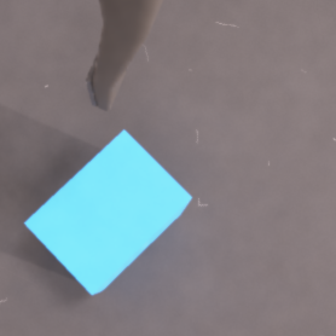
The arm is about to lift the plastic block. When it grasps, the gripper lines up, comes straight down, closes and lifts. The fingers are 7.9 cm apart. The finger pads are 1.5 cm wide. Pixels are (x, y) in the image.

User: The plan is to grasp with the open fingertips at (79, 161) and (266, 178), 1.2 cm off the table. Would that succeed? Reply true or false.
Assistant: false
